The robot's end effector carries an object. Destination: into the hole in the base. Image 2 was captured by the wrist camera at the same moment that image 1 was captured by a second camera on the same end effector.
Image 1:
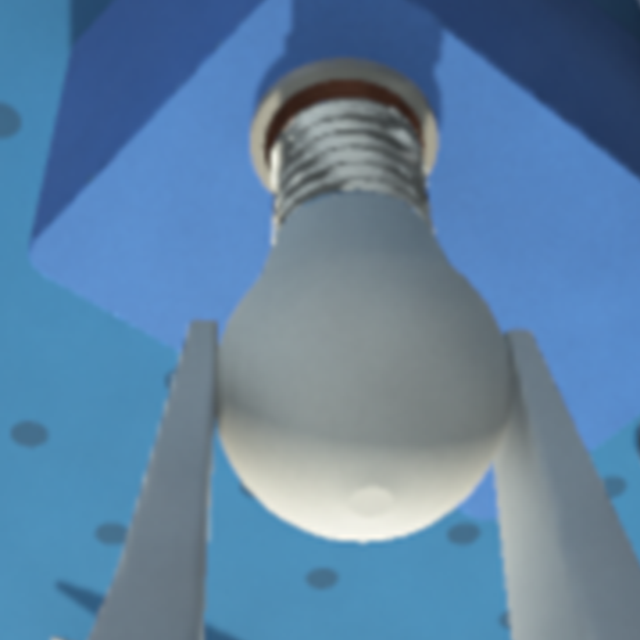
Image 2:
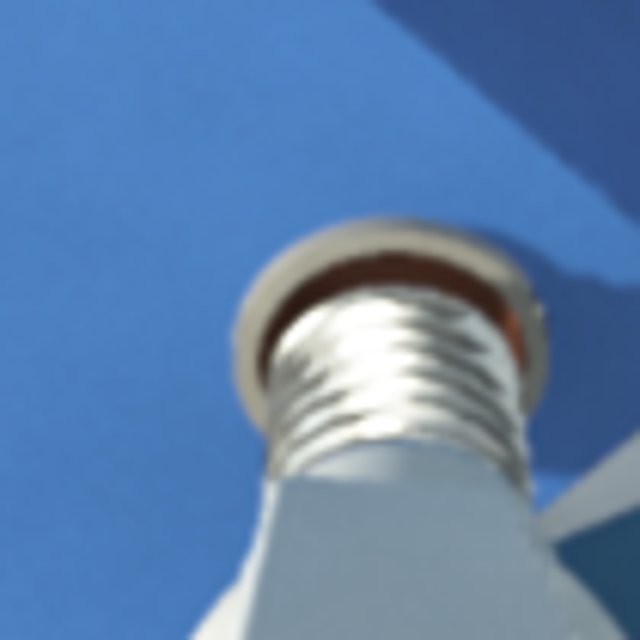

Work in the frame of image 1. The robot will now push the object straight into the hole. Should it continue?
Yes. It's lined up and straight, so slide it straight in.
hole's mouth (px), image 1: (344, 146)
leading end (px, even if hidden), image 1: (348, 157)
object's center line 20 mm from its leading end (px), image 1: (356, 278)
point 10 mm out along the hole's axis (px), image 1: (347, 201)
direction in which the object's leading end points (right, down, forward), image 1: [-0.09, -0.62, 0.78]
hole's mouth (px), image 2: (392, 363)
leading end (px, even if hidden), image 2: (393, 385)
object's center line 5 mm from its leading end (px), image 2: (395, 432)
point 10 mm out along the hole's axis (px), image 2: (398, 456)
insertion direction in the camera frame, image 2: [-0.08, -0.60, 0.80]
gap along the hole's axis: 2.0 mm
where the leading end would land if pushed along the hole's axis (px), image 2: (392, 367)
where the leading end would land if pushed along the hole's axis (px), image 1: (347, 146)

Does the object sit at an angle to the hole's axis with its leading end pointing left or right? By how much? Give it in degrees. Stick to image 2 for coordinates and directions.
1 deg right
